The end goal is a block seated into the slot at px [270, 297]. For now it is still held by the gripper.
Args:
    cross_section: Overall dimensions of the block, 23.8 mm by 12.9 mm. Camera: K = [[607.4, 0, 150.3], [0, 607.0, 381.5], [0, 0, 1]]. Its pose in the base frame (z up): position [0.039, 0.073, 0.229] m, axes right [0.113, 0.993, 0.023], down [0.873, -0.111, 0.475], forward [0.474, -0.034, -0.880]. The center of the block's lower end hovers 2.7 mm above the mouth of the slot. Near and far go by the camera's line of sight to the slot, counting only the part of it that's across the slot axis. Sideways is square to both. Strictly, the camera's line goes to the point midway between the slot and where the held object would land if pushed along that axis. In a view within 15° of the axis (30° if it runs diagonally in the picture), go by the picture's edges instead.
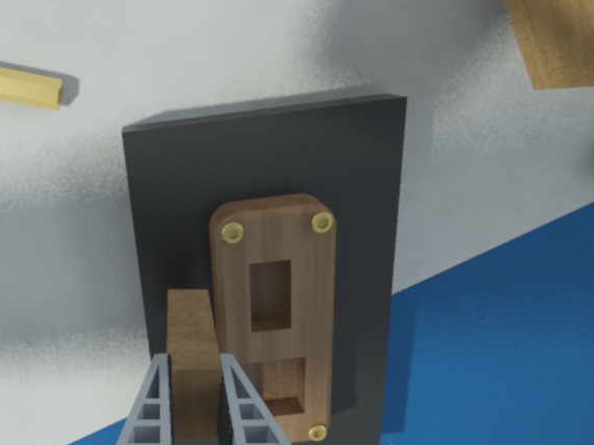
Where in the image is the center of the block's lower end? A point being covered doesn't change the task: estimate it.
(186, 321)
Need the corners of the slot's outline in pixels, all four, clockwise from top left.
(248, 264), (291, 259), (291, 328), (251, 332)
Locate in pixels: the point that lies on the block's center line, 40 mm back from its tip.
(193, 389)
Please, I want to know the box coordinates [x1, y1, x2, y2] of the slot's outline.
[248, 259, 291, 332]
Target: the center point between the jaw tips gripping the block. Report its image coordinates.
(192, 378)
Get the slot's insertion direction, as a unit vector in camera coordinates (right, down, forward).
[-0.02, -0.47, 0.88]
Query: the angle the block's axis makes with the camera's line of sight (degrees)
29 degrees
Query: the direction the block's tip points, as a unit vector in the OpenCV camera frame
[0.00, -0.56, 0.83]
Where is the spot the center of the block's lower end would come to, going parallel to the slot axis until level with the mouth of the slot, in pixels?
(186, 318)
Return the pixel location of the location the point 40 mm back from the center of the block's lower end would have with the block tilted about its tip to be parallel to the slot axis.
(197, 377)
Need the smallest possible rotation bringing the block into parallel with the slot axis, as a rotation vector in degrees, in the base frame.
[-2, -6, 0]
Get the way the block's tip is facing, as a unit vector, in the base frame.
[-0.10, 0.03, -0.99]
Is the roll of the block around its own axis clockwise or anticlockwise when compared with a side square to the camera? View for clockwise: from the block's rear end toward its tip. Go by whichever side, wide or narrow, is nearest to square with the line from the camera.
Clockwise
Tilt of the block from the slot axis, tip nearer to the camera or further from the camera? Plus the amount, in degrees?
Nearer, 5 degrees
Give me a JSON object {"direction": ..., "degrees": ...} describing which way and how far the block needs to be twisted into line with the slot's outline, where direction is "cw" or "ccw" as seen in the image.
{"direction": "ccw", "degrees": 6}
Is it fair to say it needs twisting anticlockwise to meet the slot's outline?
Yes
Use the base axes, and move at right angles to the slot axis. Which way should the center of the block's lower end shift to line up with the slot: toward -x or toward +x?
-x
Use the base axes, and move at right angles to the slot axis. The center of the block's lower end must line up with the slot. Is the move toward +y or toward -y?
+y
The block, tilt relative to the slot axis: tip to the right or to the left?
Right
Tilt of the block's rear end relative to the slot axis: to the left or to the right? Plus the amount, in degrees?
Left, 3 degrees
